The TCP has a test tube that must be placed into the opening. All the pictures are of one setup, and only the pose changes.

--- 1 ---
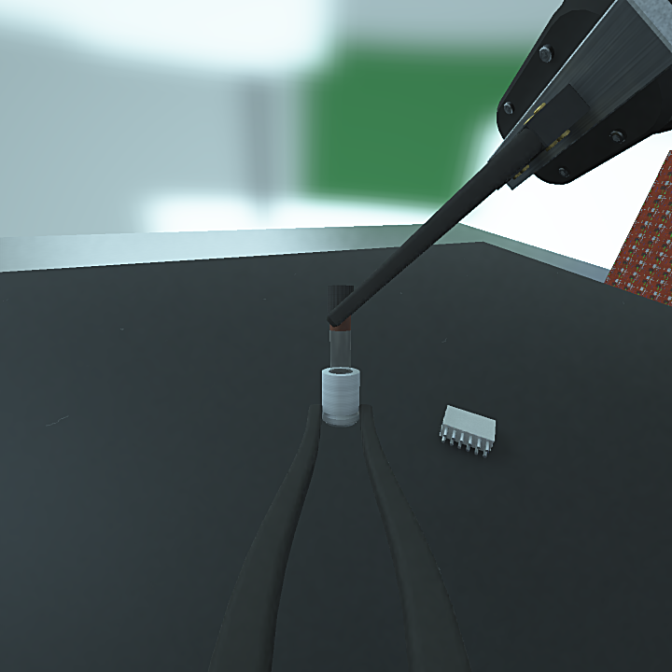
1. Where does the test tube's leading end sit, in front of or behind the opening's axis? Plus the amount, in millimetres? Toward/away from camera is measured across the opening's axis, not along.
0.0 mm

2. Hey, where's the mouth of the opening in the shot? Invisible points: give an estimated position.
x=340, y=371

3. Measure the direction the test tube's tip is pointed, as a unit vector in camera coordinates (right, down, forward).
[0.00, 0.99, 0.13]

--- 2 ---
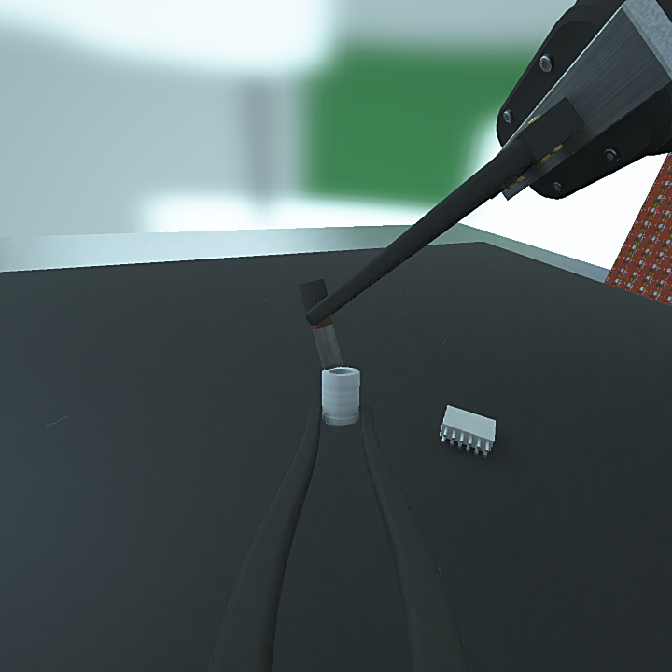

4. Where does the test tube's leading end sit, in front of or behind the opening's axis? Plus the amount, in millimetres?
In front, 2.2 mm

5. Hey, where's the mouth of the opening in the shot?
x=340, y=371

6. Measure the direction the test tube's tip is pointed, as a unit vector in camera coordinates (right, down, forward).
[0.25, 0.96, 0.14]

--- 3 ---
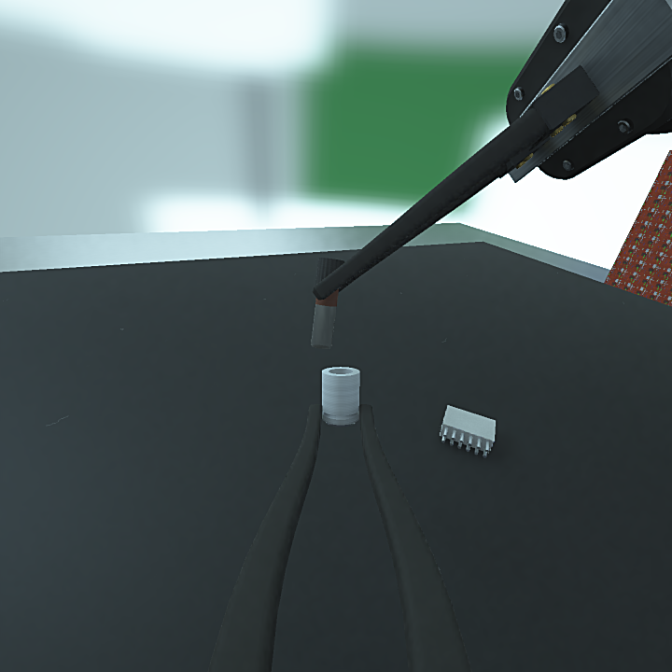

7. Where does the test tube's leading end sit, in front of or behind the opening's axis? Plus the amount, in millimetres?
In front, 1.0 mm

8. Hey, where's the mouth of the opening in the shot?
x=340, y=371

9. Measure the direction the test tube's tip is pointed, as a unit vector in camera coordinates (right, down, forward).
[-0.13, 0.98, 0.15]

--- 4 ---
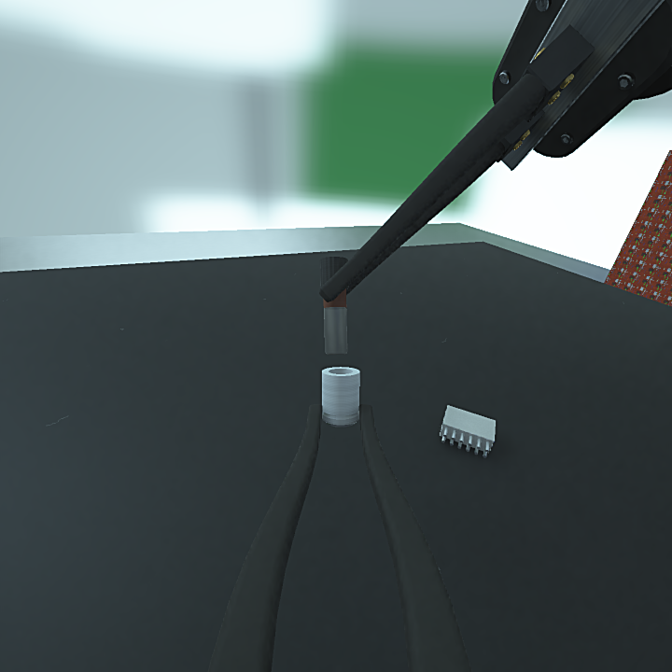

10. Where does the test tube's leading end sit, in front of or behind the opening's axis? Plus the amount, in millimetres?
In front, 14.7 mm

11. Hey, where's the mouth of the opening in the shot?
x=340, y=371

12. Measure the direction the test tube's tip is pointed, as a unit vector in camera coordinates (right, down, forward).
[0.03, 1.00, -0.01]

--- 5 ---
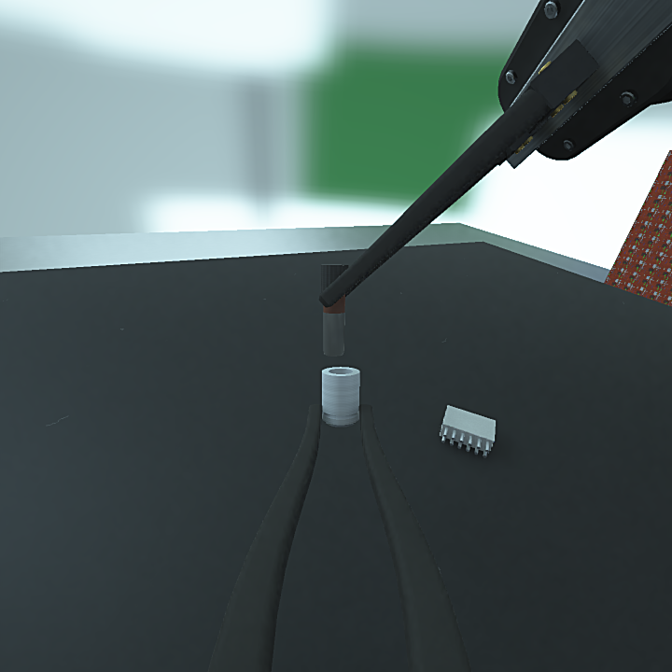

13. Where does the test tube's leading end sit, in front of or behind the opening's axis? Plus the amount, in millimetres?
In front, 3.2 mm

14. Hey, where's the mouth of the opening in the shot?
x=340, y=371

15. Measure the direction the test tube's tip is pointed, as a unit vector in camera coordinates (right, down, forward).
[-0.01, 0.97, 0.23]

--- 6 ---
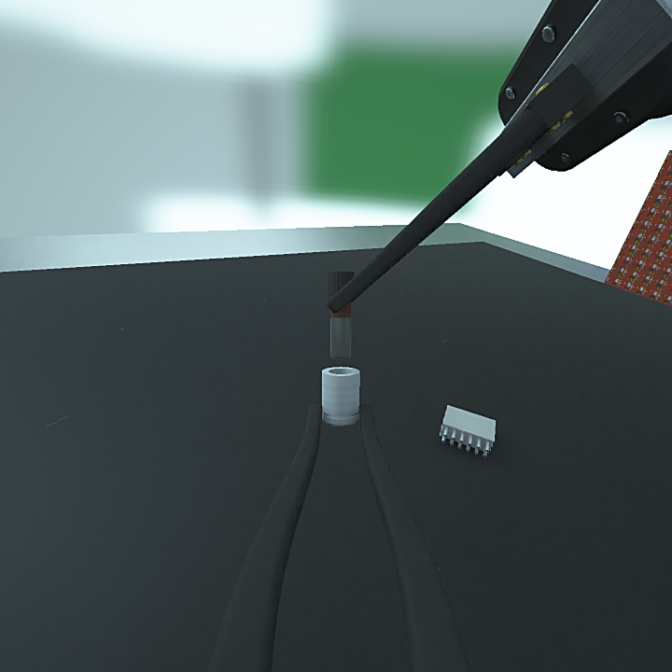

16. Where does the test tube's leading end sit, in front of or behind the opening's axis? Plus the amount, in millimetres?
0.0 mm

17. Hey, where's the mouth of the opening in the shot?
x=340, y=371

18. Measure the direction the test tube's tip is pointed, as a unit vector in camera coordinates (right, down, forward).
[0.00, 0.99, 0.14]

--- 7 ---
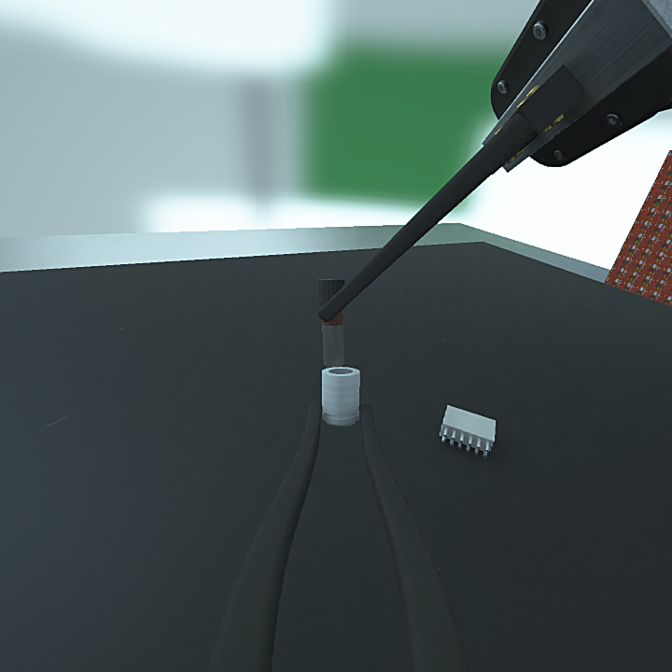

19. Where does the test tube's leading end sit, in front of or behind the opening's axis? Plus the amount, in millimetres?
Behind, 1.1 mm

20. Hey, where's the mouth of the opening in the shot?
x=340, y=371

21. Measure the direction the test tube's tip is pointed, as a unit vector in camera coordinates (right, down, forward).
[0.02, 0.98, 0.20]

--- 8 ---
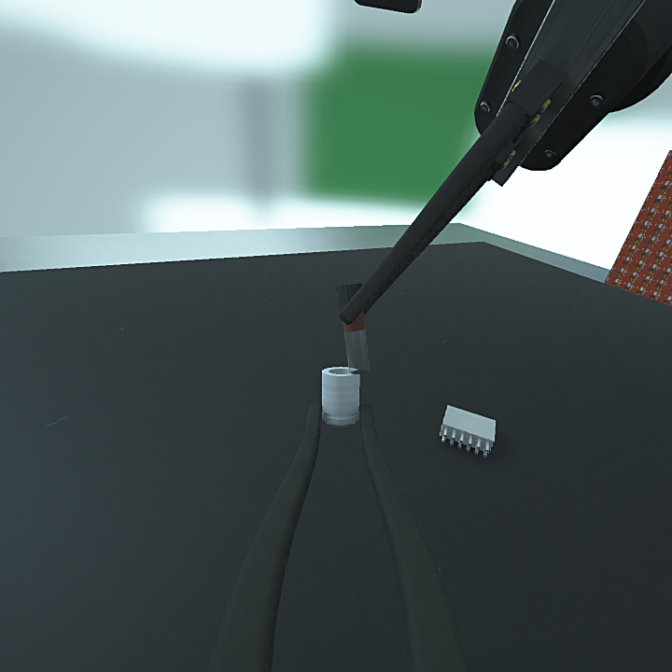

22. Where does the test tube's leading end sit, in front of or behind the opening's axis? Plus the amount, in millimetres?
In front, 3.6 mm

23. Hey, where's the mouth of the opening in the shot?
x=340, y=371

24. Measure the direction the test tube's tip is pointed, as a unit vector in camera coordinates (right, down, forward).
[0.12, 0.99, 0.12]
